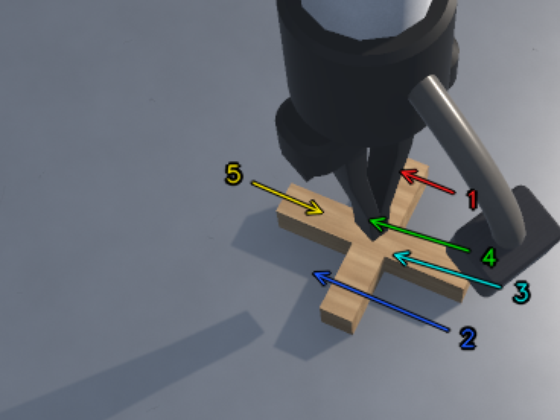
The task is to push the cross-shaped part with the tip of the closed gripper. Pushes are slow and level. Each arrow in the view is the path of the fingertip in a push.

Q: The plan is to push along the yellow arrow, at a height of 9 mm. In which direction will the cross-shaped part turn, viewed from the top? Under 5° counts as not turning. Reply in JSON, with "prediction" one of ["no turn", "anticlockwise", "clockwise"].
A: {"prediction": "no turn"}
